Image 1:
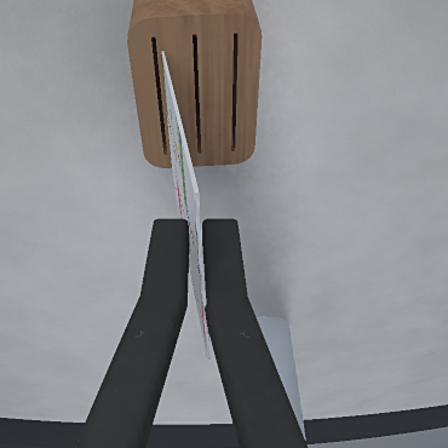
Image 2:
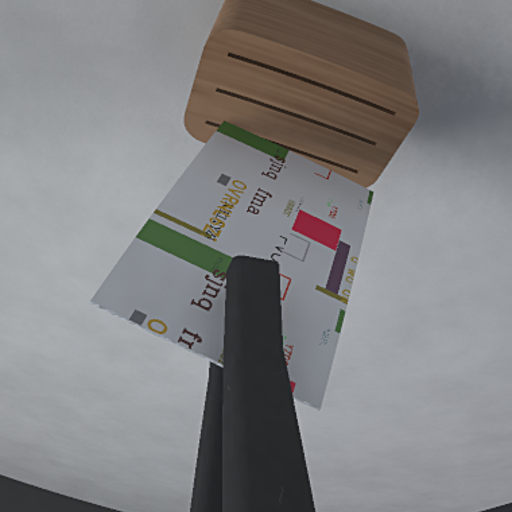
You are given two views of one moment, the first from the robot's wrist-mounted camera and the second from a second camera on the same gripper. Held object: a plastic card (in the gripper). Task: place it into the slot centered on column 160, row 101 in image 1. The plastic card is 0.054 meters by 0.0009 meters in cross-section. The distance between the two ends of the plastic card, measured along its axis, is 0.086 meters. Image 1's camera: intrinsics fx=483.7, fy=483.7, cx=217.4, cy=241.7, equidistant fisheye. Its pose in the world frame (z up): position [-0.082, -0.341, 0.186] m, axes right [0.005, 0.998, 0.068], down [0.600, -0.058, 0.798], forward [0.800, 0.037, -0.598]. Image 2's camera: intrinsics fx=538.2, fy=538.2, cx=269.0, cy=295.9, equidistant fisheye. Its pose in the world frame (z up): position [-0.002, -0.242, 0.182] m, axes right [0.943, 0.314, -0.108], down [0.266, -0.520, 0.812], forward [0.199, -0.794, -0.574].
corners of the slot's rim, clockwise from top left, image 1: (151, 39), (155, 39), (167, 153), (163, 153)
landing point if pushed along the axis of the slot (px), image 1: (168, 110)

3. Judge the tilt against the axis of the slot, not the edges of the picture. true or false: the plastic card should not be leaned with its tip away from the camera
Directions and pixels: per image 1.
true

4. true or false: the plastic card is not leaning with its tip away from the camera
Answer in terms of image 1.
false
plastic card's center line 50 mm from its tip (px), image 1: (184, 198)
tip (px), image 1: (168, 120)
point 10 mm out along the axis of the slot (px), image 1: (159, 118)
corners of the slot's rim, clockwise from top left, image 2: (208, 120), (357, 170), (355, 173), (207, 124)
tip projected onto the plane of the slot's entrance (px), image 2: (300, 145)
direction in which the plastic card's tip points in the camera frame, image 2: [0.27, -0.68, 0.68]
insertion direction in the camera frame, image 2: [0.11, -0.81, 0.57]
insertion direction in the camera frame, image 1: [-0.07, -0.80, 0.60]

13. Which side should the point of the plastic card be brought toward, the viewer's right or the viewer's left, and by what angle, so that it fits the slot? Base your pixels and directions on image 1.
The viewer's right, 4.9°

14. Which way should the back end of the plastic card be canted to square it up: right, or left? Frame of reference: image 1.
It should be canted left.
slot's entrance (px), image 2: (283, 146)
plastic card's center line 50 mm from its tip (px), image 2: (254, 250)

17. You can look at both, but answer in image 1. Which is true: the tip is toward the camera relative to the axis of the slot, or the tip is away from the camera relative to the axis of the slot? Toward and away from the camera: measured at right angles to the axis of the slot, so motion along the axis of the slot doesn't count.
away

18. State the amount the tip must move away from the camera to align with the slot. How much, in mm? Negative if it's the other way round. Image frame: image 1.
-4.5
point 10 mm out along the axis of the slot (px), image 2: (281, 165)
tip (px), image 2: (299, 156)

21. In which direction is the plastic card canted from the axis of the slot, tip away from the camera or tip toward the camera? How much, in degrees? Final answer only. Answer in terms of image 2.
away, 9.1°
